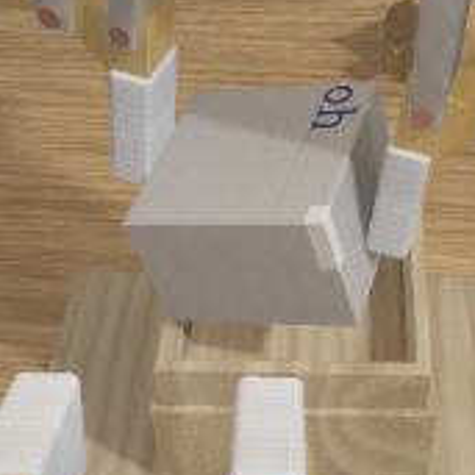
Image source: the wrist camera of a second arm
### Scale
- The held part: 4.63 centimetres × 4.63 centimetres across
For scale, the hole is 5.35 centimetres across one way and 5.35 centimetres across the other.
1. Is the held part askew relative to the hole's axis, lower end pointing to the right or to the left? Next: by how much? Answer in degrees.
14° right
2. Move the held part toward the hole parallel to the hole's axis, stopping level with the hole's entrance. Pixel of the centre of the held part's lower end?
(291, 283)
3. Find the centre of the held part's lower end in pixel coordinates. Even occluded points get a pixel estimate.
(290, 253)
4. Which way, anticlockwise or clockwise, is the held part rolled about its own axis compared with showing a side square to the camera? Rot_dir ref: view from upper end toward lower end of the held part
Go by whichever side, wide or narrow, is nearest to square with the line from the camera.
Clockwise
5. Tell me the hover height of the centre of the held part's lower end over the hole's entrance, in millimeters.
10
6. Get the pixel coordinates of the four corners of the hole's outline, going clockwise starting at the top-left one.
(201, 204), (401, 207), (408, 356), (178, 352)
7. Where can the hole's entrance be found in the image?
(297, 275)
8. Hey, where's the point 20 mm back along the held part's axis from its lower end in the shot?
(266, 190)
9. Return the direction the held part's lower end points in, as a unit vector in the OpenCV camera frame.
[0.25, 0.64, 0.72]
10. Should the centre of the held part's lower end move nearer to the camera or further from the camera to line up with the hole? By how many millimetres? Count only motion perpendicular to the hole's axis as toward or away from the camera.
3 mm further
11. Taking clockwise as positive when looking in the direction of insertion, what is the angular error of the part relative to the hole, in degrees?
14°
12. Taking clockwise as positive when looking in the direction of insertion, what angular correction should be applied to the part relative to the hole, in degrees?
-14°
